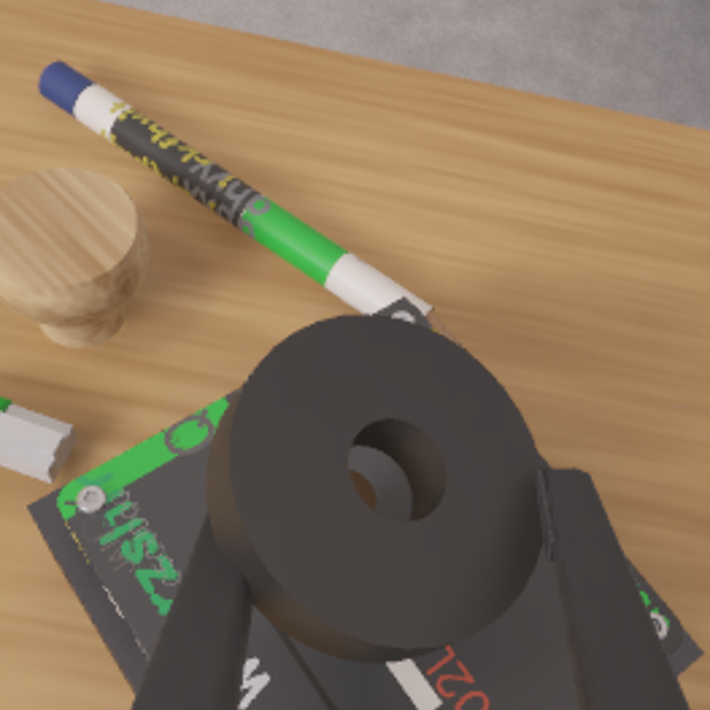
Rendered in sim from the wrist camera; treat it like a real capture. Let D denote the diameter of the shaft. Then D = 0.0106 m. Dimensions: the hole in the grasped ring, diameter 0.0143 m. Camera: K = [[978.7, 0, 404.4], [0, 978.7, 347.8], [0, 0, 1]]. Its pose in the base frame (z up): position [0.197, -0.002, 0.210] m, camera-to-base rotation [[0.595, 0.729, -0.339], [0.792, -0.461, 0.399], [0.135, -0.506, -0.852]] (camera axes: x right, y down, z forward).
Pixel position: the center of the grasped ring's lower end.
(366, 493)

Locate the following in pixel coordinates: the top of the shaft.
(340, 500)

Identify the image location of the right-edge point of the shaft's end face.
(375, 509)

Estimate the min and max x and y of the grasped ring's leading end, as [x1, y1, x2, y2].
[205, 346, 507, 662]

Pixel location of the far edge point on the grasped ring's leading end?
(396, 358)

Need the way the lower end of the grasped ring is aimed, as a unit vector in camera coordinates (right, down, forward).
[-0.43, 0.43, 0.79]

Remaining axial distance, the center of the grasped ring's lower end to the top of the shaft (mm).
7.2 mm

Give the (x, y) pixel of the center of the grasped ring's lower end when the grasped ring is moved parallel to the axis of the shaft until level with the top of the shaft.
(361, 512)

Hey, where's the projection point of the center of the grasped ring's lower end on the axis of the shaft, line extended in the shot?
(344, 481)

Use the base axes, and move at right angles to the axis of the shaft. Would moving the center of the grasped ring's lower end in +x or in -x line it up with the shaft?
-x

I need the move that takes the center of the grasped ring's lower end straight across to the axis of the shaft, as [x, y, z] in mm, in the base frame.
[-3.2, -1.5, 0.0]

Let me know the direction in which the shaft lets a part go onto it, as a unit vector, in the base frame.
[0.00, 0.00, -1.00]

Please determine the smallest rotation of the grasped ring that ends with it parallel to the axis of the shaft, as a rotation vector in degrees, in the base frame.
[13, -13, 0]

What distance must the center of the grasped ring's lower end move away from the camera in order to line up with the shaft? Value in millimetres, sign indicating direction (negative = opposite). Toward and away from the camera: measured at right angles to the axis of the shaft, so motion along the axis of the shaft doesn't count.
1.0
